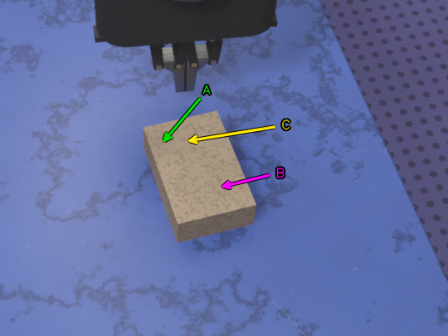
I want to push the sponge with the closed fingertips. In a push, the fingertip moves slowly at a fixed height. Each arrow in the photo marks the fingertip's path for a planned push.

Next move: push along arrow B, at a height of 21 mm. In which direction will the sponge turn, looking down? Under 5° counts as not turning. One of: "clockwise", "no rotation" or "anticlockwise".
clockwise
